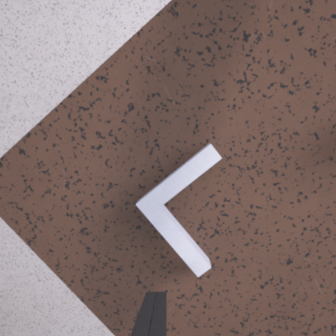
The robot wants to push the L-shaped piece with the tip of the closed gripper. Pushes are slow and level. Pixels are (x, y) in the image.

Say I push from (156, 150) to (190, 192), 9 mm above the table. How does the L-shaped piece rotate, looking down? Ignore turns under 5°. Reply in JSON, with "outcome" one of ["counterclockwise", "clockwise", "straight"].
{"outcome": "clockwise"}

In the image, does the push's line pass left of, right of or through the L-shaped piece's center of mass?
Right of it

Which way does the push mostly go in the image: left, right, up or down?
down
